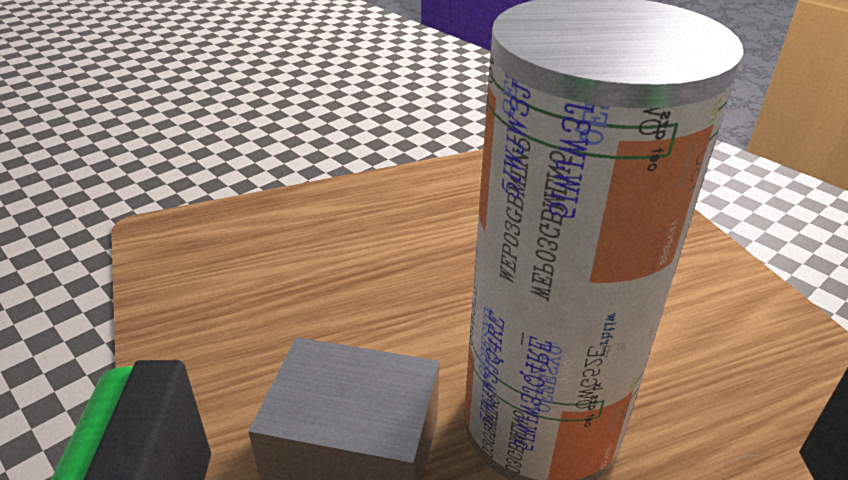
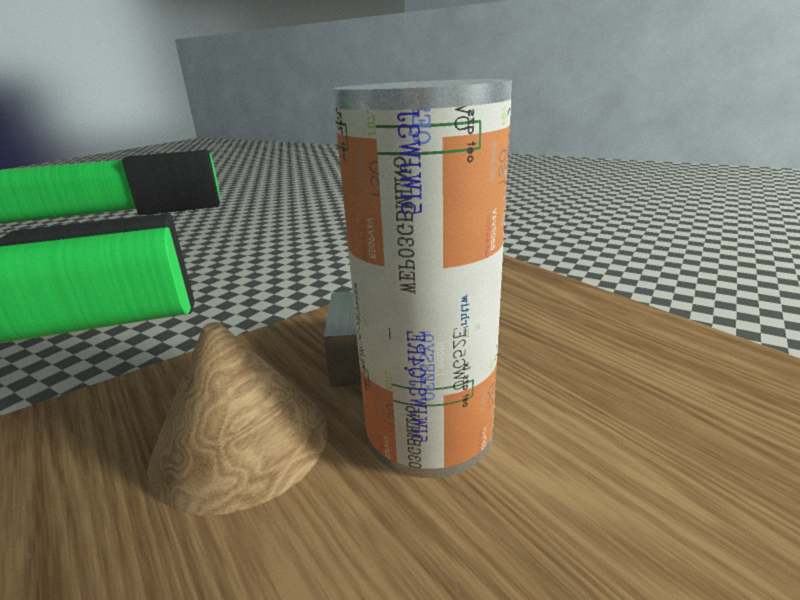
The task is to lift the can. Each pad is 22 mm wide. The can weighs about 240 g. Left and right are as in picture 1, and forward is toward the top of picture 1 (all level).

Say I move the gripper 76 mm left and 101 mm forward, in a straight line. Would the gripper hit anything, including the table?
Yes
